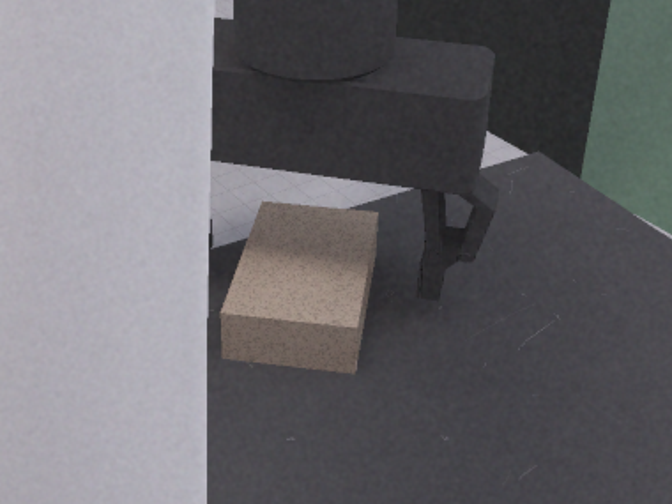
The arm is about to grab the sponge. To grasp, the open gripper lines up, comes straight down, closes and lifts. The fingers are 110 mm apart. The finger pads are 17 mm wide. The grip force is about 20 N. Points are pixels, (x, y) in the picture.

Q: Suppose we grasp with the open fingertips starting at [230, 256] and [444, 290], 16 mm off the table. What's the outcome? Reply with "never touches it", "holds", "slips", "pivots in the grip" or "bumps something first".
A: holds
